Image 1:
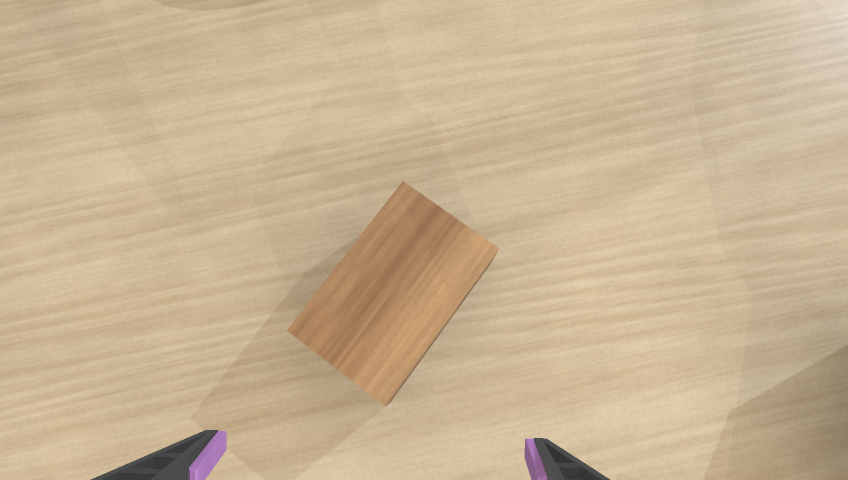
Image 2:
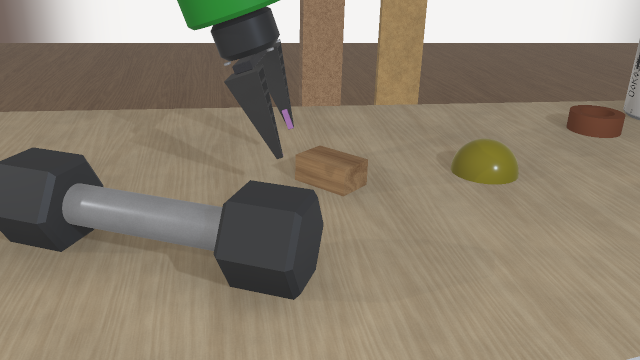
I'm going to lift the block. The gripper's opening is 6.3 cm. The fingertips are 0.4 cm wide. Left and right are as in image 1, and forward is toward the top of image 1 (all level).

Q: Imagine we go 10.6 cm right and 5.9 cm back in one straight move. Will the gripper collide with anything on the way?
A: Yes
